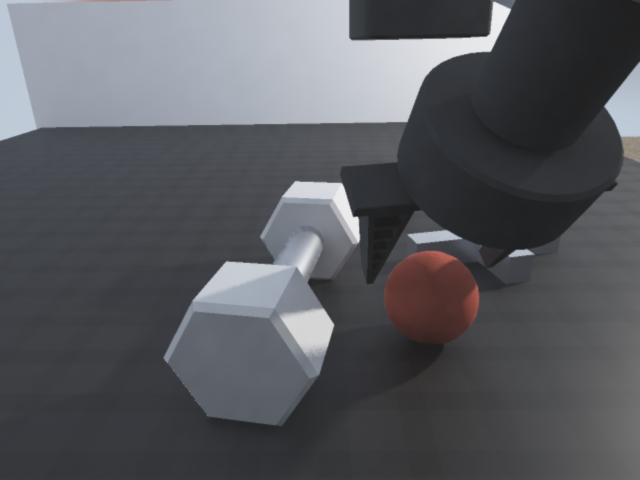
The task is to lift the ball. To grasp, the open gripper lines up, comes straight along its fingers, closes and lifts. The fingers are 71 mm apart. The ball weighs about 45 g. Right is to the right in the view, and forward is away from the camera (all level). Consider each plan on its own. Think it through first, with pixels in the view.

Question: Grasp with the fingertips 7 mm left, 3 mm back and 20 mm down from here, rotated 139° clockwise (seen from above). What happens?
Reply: Open fingertips: (385, 327) and (437, 276)
Their height above the table: 20 mm
Way in: clear.
The fingers overlap it by 24 mm from their tips.
Width at the pads: 49 mm
Once gripped, the pads press on it about 20° from head-on.
Weight: about 45 g
Center of mass: (430, 297)
The pads can hold that.
Answer: It's held firmly, and lifts cleanly.

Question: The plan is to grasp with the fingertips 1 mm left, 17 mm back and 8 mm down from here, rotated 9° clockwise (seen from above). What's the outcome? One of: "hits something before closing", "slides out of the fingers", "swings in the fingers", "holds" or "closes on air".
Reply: Open fingertips: (368, 295) and (493, 288)
Their height above the table: 32 mm
Way in: clear.
The fingers overlap it by 19 mm from their tips.
Width at the pads: 49 mm
Once gripped, the pads press on it about 15° from head-on.
Weight: about 45 g
Center of mass: (430, 297)
The pads can hold that.
Answer: holds

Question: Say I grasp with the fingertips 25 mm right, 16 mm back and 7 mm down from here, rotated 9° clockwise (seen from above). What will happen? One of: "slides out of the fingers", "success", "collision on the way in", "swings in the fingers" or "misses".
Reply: Open fingertips: (415, 292) and (539, 285)
Their height above the table: 33 mm
Way in: a finger hits the ball at (419, 274).
Answer: collision on the way in
